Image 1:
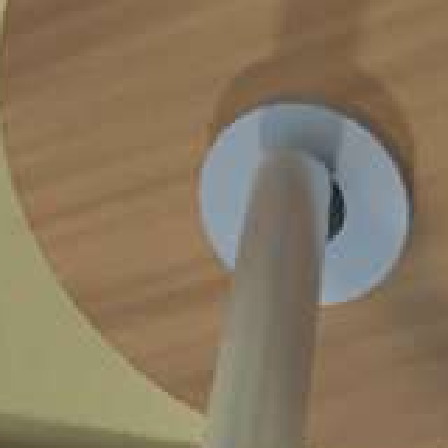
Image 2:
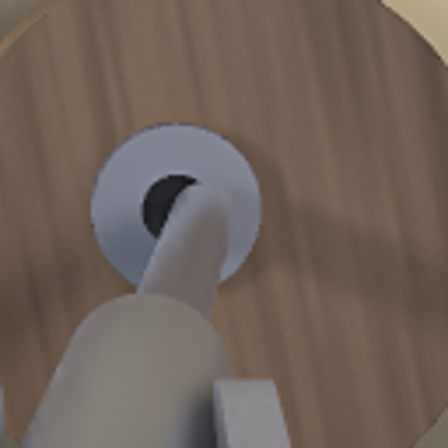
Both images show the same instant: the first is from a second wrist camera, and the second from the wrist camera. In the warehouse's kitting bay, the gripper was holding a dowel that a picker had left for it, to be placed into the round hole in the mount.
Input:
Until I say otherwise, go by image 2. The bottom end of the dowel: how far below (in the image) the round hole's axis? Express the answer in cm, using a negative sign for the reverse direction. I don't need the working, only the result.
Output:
0.01
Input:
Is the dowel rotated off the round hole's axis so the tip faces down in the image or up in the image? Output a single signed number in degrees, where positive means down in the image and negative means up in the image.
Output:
-8
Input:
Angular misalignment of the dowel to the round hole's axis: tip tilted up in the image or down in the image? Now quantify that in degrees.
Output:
Up, 8°
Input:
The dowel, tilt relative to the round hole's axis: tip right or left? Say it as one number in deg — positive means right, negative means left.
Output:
13
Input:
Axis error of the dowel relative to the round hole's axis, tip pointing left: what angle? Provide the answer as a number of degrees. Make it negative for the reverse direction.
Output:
-13
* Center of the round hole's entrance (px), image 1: (302, 206)
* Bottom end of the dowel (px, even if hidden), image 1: (291, 181)
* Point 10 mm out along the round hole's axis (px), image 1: (271, 248)
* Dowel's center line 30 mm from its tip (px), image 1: (260, 395)
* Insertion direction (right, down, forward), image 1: [0.27, -0.27, 0.92]
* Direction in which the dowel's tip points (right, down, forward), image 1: [0.08, -0.46, 0.89]
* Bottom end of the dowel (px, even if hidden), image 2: (205, 212)
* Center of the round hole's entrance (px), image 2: (177, 210)
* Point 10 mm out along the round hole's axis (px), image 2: (186, 225)
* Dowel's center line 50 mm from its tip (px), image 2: (139, 399)
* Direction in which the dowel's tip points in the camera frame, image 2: [0.15, -0.12, 0.98]
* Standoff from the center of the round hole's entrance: 0.17 cm
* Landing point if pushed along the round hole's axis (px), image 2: (203, 210)
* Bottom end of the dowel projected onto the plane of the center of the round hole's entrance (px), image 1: (296, 174)
